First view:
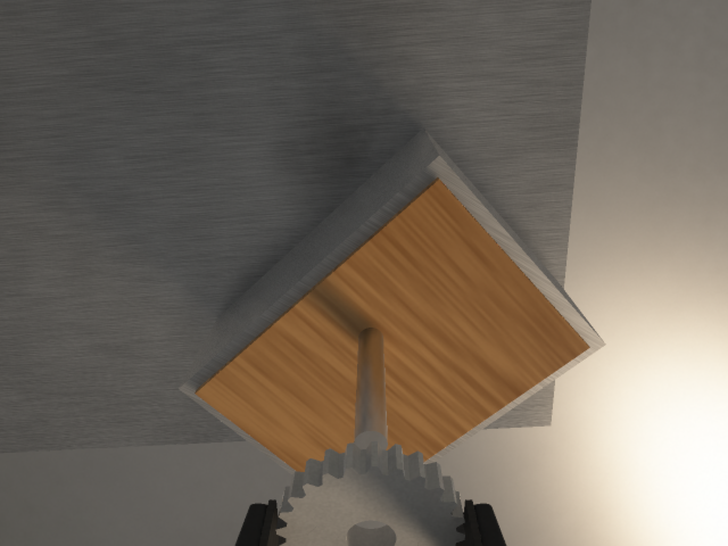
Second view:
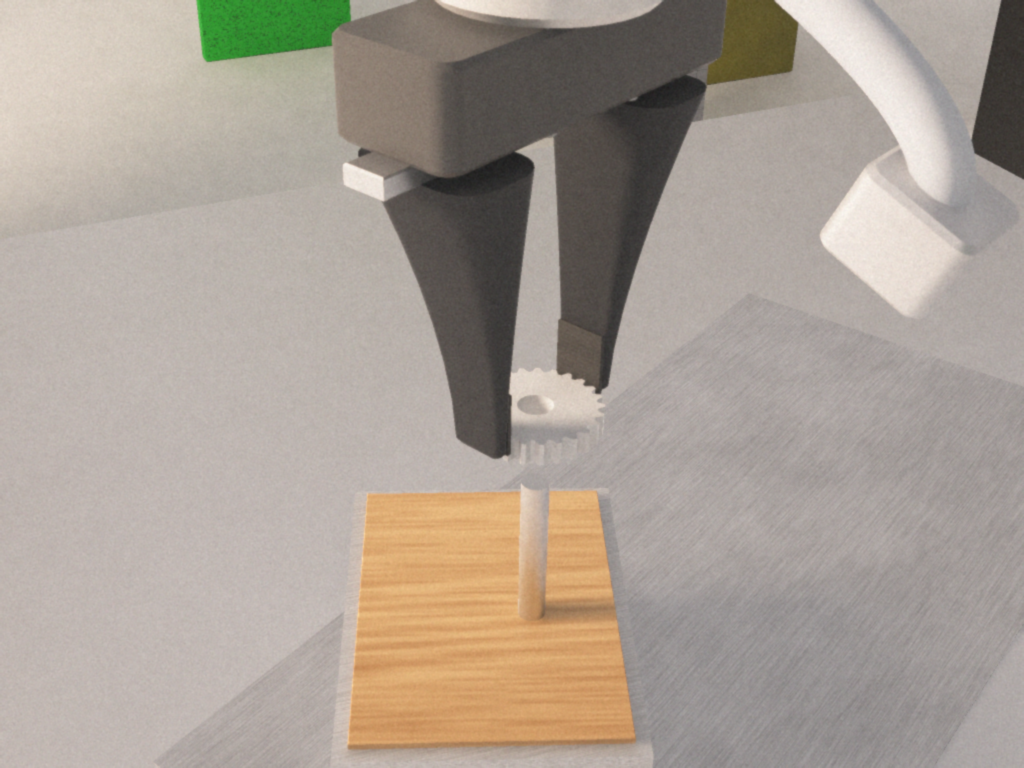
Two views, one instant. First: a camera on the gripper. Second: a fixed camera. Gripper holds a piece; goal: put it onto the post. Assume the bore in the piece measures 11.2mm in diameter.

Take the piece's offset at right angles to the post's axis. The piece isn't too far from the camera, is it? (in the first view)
Yes, it is.
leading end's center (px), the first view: [371, 511]
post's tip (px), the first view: [370, 444]
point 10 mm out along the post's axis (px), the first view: [370, 472]
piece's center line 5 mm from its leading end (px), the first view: [371, 530]
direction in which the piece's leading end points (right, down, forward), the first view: [0.01, -0.41, 0.91]
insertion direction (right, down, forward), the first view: [0.00, -0.41, 0.91]
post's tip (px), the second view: [535, 481]
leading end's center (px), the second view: [534, 424]
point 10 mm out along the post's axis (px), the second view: [536, 455]
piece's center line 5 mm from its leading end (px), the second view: [535, 410]
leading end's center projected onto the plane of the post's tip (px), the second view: [533, 480]
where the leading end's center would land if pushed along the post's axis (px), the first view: [371, 446]
